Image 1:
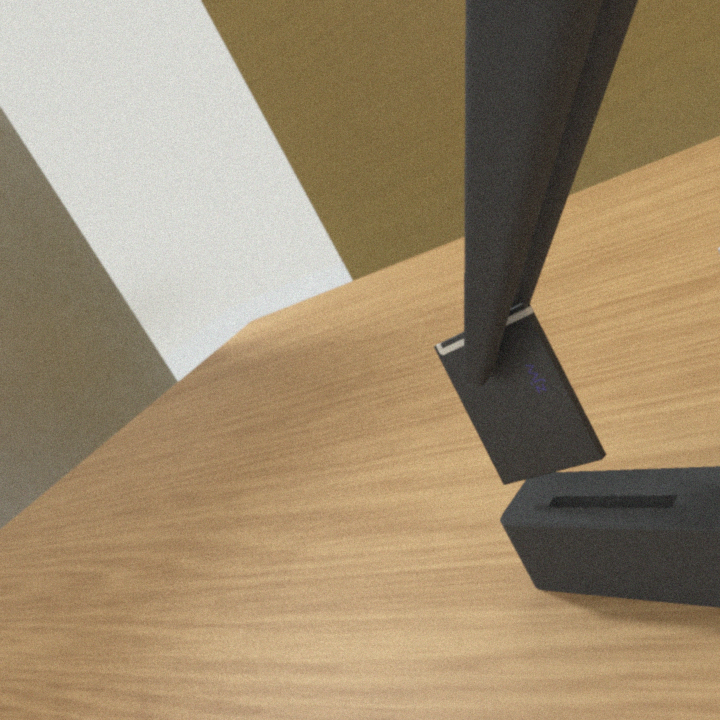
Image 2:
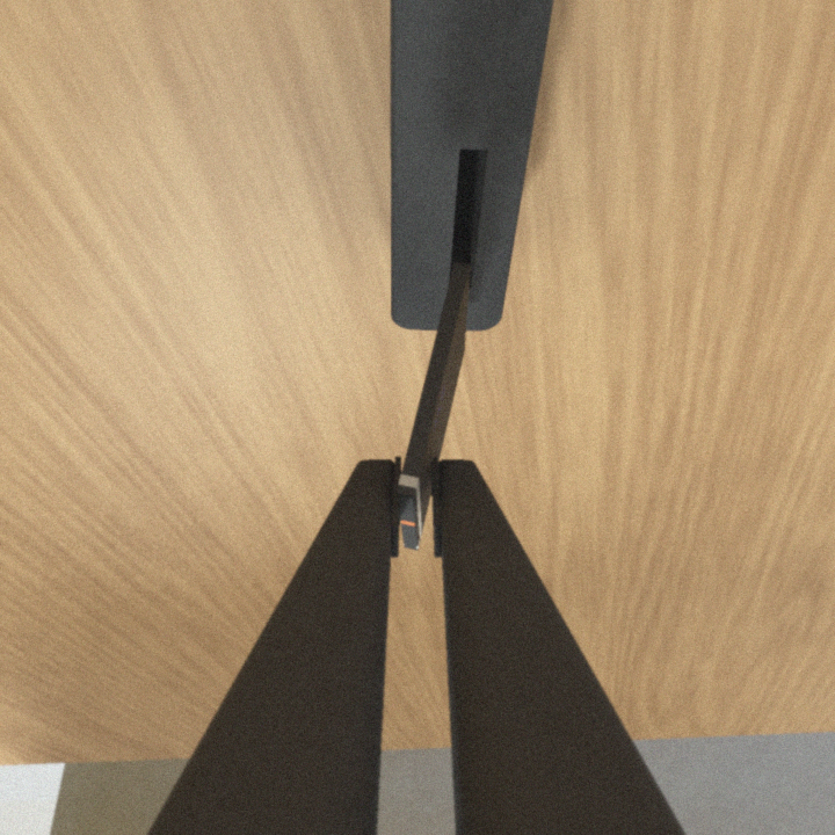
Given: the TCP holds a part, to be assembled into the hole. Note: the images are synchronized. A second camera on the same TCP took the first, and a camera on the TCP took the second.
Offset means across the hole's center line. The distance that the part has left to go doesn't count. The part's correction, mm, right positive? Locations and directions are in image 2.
1.4 mm
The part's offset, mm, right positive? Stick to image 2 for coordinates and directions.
-1.4 mm
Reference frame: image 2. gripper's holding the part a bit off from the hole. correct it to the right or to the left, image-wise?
to the right
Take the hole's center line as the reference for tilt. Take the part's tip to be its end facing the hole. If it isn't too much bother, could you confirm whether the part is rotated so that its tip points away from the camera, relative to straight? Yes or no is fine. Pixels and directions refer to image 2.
No
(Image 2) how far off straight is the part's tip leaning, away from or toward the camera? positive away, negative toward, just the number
-10°
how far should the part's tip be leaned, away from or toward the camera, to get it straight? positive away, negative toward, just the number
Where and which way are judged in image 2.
+10°
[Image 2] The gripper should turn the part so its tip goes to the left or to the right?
So the tip goes to the left.
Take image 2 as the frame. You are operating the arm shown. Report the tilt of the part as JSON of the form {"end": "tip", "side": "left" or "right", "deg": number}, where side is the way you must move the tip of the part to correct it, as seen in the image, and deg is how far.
{"end": "tip", "side": "left", "deg": 14}
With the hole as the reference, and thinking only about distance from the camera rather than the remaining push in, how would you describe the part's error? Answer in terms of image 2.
Further from the camera than the target
